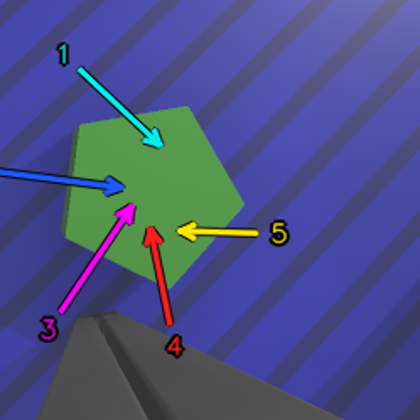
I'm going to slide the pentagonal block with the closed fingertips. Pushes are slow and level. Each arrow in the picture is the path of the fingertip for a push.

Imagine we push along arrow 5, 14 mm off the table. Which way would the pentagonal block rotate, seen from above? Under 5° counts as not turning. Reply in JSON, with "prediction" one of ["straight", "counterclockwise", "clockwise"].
{"prediction": "clockwise"}
